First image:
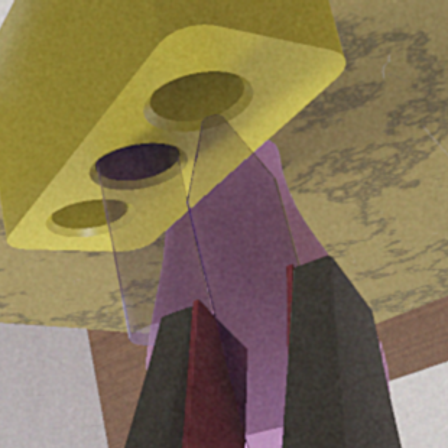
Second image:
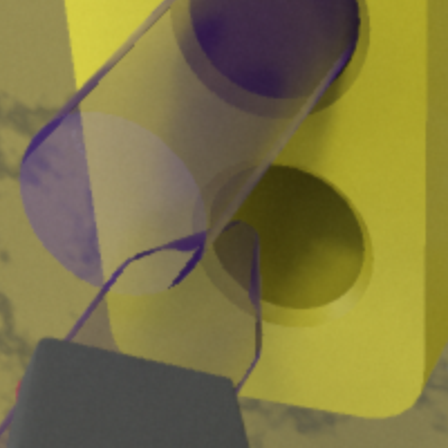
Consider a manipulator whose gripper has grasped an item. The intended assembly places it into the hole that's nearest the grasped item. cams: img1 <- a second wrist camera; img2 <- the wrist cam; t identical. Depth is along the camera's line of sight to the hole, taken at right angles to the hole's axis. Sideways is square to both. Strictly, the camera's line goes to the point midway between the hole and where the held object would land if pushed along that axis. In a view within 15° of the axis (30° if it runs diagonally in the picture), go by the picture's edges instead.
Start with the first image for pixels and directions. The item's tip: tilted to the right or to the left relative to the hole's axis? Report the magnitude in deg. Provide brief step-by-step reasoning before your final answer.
Tip at (212, 120)
30 mm back along its center line: (254, 279)
If it were straight, that would be at (249, 282)
The difference has a component of 5.6 px to the right
At about 6.07 px/mm, that's 5.6 / 6.07 = 0.9 mm
Its back end leans asin(0.9 / 30) = 2° that way, so its tip points to the left
Answer: left, 2 degrees

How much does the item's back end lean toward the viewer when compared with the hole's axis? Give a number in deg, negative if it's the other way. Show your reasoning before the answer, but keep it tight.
If it were straight, the item would be seen about 62° from end-on
It's seen about 60° from end-on
Its back end leans 62 - 60 = 2° toward the viewer, so its tip points away from the viewer
Answer: 2

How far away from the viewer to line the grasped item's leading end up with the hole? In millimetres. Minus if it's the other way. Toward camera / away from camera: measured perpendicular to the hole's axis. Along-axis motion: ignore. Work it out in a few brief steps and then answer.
The first image: tip at (212, 120), hole at (198, 103)
The second image: tip at (240, 237), hole at (280, 245)
Let g be the gap along the axis, d the offset away from the first image's camera, and s the offset to the right in the first image
s ≈ 1.7 mm
In the first image it looks 3.3 mm out along the axis: 0.87 g + 0.49 d = 3.3
In the second image it looks -3.7 mm across the axis (right is positive): -0.93 d - 0.36 s = -3.7
Solving: g = 1.9 mm, d = 3.3 mm
Answer: -3.3
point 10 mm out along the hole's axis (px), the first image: (210, 156)
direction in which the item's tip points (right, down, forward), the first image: [-0.24, -0.94, 0.25]
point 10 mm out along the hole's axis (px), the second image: (242, 300)
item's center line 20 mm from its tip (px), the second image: (157, 358)
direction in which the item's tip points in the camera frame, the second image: [0.44, -0.66, 0.61]
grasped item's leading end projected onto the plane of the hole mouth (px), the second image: (247, 227)
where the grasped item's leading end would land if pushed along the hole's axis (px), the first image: (210, 110)
